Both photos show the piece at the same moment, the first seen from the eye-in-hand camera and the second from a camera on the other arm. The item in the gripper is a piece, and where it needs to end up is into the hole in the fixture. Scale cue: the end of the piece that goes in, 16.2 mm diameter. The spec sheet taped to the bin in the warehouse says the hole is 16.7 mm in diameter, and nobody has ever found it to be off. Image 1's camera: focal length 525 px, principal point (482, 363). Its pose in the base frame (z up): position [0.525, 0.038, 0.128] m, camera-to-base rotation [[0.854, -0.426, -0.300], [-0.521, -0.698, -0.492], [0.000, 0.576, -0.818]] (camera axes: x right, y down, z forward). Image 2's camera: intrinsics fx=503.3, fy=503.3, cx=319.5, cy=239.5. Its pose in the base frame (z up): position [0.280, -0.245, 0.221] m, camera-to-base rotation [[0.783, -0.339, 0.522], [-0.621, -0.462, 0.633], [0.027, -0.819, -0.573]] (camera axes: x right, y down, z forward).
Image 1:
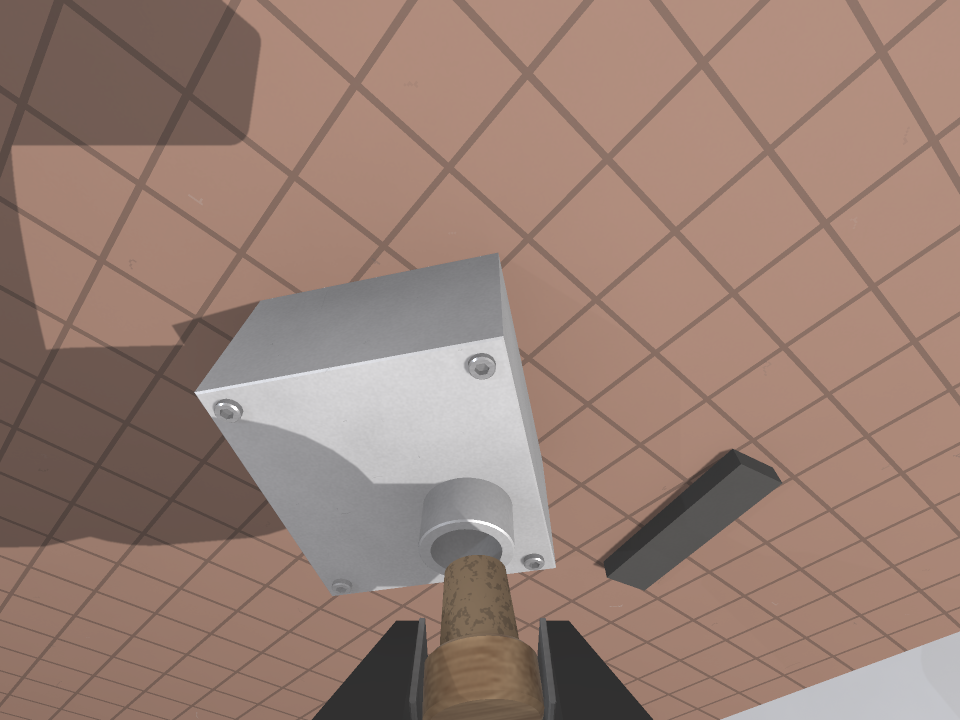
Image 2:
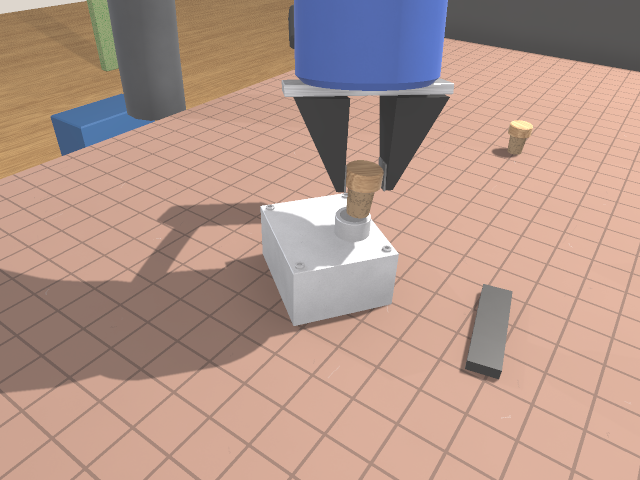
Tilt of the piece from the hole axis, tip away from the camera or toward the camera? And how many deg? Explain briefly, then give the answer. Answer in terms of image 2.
If it were straight, the piece would be seen about 58° from end-on
It's seen about 59° from end-on
Its back end leans 59 - 58 = 1° away from the camera, so its tip points toward the camera
Answer: Toward, 1°

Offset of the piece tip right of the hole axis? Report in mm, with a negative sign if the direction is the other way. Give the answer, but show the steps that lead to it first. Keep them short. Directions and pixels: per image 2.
Tip at (357, 212), hole at (353, 215)
Gap along the axis ≈ 3.7 mm
Pushed straight in, it lands at (357, 217)
Its miss has a component of 4.2 px right
Scale that way ≈ 1.6 px/mm
Offset = 4.2 / 1.6 = 2.6 mm
Answer: +2.6

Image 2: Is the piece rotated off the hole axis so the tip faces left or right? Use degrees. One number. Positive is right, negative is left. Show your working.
Tip at (357, 212)
30 mm back along its center line: (364, 168)
If it were straight, that would be at (361, 168)
The difference has a component of 3.4 px right
At about 1.71 px/mm, that's 3.4 / 1.71 = 2.0 mm
Its back end leans asin(2.0 / 30) = 4° that way, so its tip points left
Answer: -4

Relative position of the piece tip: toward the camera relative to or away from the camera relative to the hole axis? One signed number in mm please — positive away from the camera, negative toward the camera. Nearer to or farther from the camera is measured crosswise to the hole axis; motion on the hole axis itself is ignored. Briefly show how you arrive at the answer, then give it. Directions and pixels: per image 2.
Image 2: tip at (357, 212), hole at (353, 215)
Image 1: tip at (475, 573), hole at (466, 552)
Let g be the gap along the axis, d the offset away from image 2's camera, and s the offset to the right in image 2
s ≈ 2.6 mm
In image 2 it looks 2.0 mm out along the axis: 0.85 g + 0.53 d = 2.0
In image 1 it looks 4.6 mm out along the axis: 0.82 g - 0.56 d + 0.11 s = 4.6
Solving: g = 3.7 mm, d = -2.2 mm
Answer: -2.2
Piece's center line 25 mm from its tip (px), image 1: (482, 691)
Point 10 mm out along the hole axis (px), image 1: (465, 592)
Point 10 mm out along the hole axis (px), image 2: (354, 201)
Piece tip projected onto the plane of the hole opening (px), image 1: (475, 559)

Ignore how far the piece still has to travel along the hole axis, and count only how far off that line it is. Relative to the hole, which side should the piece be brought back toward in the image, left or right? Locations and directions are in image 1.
Left

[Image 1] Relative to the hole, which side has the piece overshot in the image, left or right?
Right
